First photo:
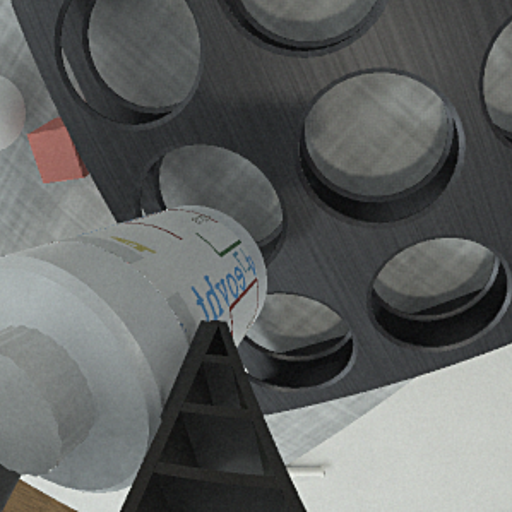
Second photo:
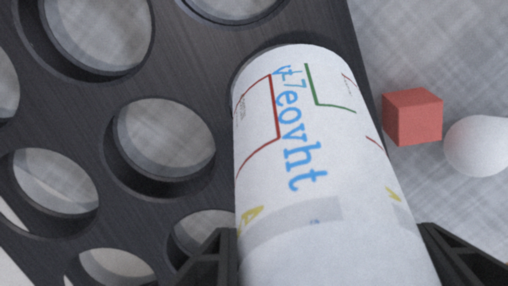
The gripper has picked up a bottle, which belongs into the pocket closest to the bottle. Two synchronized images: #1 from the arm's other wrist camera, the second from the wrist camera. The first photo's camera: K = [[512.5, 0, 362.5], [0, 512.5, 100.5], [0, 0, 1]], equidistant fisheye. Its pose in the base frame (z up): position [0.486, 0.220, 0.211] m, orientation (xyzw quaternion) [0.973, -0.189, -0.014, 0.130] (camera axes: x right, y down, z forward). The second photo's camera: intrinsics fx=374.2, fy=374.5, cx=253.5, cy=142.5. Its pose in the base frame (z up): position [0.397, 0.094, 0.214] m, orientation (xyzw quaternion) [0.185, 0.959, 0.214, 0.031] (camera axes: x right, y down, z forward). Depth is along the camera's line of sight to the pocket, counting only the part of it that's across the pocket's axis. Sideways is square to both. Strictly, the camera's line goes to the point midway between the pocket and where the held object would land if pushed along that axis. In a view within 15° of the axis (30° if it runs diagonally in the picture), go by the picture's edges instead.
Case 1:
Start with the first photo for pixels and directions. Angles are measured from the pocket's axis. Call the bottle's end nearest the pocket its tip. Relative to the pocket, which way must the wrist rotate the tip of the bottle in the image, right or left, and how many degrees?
Left, 12 degrees
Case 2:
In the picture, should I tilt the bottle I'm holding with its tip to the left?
Yes
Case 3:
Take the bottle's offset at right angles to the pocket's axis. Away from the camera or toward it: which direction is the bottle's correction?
Toward the camera.
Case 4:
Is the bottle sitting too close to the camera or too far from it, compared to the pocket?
Too far
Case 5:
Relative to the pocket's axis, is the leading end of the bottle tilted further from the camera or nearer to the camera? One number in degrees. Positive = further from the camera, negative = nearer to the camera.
17
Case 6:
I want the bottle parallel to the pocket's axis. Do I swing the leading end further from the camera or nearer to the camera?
nearer
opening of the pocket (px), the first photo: (208, 216)
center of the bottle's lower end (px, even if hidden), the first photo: (198, 274)
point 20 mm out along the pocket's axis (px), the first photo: (194, 242)
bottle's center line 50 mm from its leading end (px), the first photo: (139, 317)
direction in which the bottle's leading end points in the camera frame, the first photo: [0.02, 0.09, 1.00]
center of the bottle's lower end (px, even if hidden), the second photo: (292, 95)
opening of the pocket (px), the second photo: (288, 104)
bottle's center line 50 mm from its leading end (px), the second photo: (313, 191)
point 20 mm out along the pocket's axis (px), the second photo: (292, 119)
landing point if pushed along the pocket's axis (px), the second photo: (287, 80)
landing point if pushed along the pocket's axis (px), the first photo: (213, 242)
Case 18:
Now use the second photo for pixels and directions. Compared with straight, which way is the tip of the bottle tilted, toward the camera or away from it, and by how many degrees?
Toward the camera, 20°
